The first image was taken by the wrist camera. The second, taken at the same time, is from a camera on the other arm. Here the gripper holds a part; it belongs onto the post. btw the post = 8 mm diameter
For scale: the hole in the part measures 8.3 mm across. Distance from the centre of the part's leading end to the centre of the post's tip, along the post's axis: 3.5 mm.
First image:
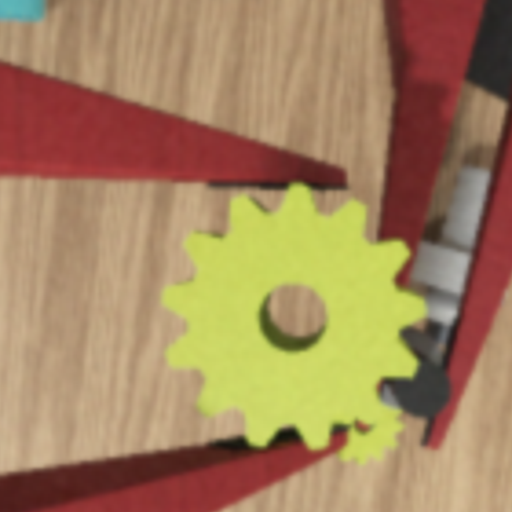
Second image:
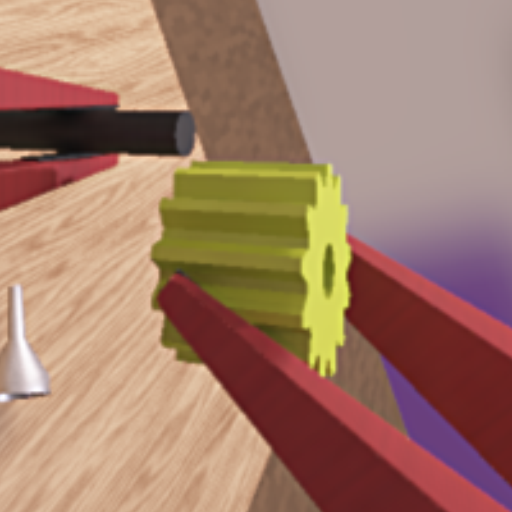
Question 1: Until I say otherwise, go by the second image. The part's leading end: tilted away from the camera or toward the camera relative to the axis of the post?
toward
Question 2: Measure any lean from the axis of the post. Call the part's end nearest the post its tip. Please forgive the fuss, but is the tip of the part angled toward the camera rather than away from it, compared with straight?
Yes
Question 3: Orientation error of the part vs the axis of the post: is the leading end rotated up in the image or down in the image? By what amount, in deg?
down, 1°
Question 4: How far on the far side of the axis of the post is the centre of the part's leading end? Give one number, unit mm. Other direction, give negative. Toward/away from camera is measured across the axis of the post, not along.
-4
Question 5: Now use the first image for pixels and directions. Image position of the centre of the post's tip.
(422, 389)
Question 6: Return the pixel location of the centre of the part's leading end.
(299, 306)
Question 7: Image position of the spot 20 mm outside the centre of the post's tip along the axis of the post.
(434, 402)
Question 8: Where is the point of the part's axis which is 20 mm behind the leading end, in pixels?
(293, 316)
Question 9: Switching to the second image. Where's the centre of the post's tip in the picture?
(186, 134)
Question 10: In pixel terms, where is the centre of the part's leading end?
(190, 259)
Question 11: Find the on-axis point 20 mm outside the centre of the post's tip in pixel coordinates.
(303, 137)
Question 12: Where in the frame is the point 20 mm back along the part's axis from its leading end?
(316, 270)
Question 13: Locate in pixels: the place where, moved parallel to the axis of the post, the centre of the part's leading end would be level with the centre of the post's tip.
(170, 256)
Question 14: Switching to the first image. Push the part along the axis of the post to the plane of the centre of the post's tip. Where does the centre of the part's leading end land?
(300, 305)
